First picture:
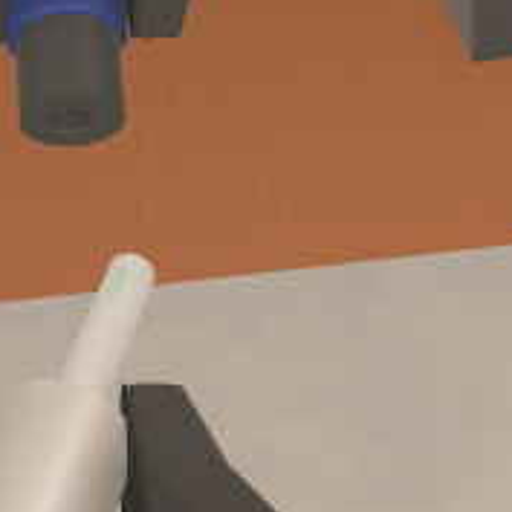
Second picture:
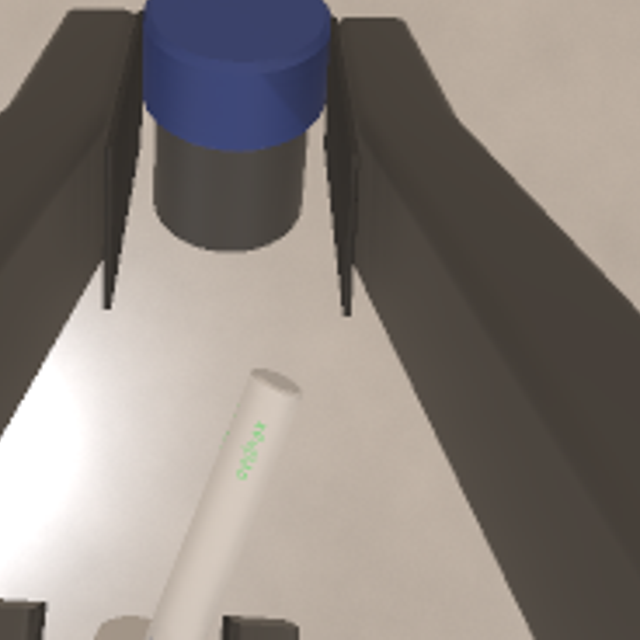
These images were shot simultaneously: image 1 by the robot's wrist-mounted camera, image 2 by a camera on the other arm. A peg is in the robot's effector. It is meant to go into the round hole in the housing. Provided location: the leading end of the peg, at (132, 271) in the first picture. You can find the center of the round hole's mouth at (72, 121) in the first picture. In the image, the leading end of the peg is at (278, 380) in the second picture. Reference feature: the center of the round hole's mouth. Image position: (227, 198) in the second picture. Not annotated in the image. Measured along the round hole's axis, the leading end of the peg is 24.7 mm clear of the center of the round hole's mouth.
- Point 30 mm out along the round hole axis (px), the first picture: (84, 313)
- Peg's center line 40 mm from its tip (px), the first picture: (46, 481)
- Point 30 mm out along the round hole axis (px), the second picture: (216, 399)
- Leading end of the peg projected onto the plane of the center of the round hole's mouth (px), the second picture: (291, 211)
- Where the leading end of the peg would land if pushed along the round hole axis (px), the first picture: (119, 114)
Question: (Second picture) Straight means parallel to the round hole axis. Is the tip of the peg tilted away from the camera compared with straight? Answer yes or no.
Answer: yes
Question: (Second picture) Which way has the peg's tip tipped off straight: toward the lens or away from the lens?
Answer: Away from the lens, by 33°.
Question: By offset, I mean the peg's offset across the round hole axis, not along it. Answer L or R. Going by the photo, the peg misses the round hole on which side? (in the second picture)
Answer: R
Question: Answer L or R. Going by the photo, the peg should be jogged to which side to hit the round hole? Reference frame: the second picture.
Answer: L
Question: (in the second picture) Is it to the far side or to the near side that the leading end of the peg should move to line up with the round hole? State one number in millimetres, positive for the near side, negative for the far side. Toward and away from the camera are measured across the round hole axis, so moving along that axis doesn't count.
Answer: -1.3
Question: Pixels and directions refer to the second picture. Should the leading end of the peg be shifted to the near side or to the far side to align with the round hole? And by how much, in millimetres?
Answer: Far side, 1.3 mm
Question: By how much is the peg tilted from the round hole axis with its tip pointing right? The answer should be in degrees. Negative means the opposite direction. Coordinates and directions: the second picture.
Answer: 19
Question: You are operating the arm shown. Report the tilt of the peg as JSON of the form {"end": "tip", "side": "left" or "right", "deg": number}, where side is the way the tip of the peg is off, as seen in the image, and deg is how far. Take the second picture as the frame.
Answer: {"end": "tip", "side": "right", "deg": 19}
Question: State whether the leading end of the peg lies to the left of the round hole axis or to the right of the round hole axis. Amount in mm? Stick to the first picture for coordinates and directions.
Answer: Right, 6.9 mm
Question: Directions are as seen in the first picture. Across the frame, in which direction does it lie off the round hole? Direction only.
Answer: right
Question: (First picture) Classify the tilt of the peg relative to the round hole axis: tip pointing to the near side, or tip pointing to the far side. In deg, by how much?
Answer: Far side, 33 deg
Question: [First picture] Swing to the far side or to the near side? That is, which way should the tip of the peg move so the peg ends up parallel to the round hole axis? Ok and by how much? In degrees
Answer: Near side, 33 deg
